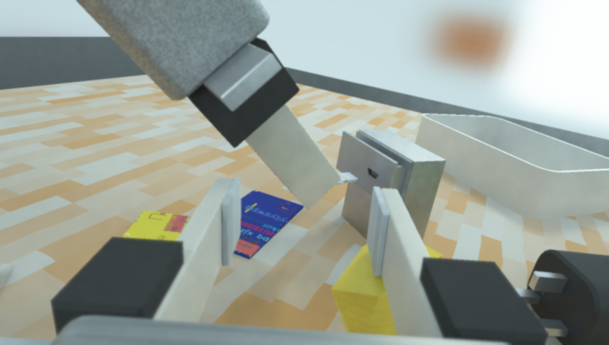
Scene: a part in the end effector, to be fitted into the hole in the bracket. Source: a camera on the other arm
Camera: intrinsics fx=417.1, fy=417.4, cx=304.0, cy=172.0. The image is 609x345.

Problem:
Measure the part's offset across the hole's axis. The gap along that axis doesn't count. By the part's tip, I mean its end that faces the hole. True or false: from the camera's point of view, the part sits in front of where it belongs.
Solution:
False
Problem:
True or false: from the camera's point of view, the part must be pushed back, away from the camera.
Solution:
False
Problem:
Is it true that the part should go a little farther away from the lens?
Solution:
No
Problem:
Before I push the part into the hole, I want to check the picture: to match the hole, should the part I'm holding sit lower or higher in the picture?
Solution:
higher
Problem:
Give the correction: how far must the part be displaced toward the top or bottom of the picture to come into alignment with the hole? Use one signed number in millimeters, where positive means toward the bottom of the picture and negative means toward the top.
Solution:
-1 mm
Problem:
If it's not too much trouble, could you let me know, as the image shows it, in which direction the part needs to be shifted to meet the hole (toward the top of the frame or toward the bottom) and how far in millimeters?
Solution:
Toward the top of the frame, 1 mm
